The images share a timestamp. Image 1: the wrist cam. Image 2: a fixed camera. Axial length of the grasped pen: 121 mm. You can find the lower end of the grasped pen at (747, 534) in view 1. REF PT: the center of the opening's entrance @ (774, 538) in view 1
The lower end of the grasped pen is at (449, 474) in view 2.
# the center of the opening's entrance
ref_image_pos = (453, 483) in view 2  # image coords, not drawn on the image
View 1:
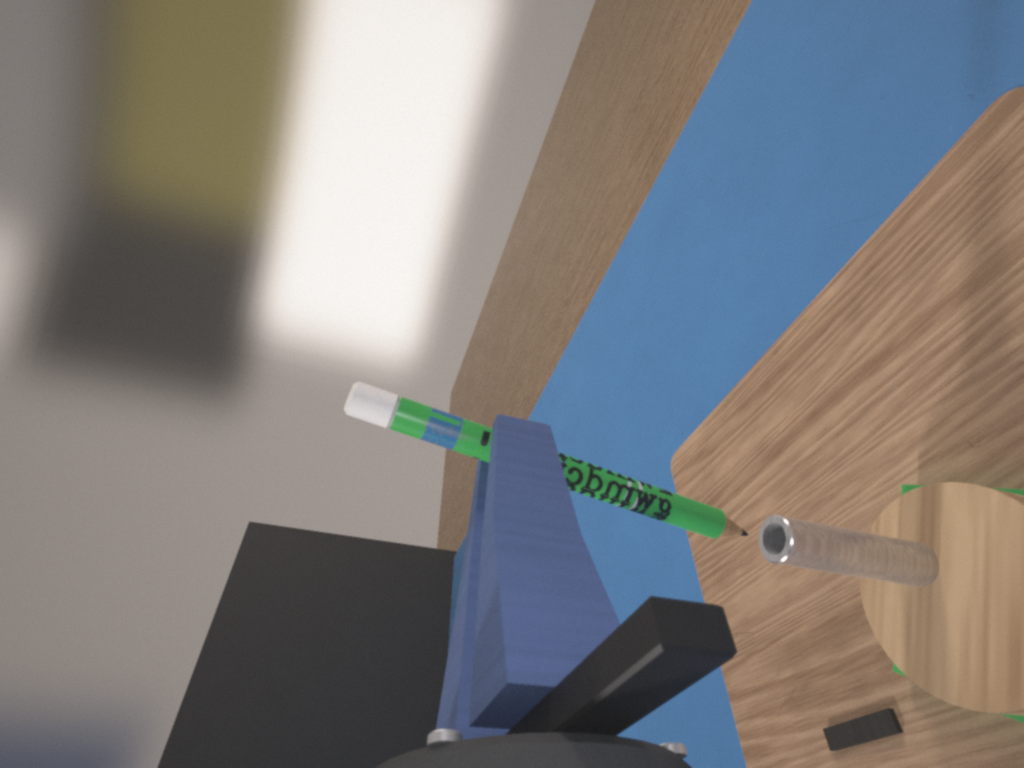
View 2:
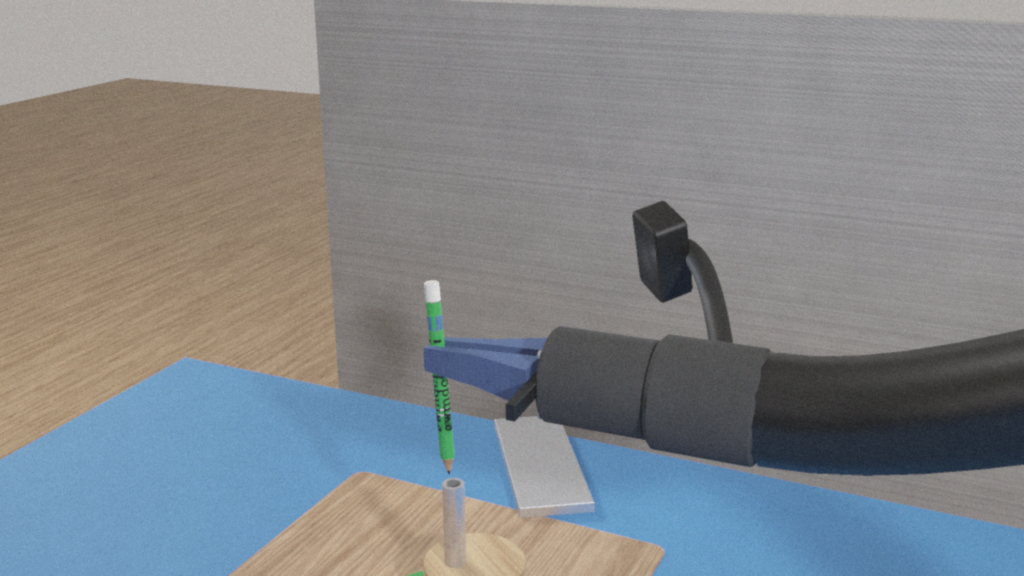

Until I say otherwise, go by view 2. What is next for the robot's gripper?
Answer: Swing the grasped pen's back end 4° to the right and 7° nearer to the camera, pivoting on its leading end. Move the grasped pen 2.3 mm to the right and 1.3 mm further from the camera. Then push it straight in.
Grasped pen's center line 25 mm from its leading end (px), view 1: (676, 509)
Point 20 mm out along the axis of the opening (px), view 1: (716, 528)
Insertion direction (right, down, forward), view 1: [0.94, 0.22, 0.25]
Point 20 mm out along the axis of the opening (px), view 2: (452, 454)
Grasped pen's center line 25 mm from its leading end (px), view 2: (445, 435)
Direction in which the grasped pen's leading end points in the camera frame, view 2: [0.07, 0.97, 0.23]
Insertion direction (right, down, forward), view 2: [0.00, 0.94, 0.34]
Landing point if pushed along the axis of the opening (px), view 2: (449, 484)
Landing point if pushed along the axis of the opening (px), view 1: (767, 538)
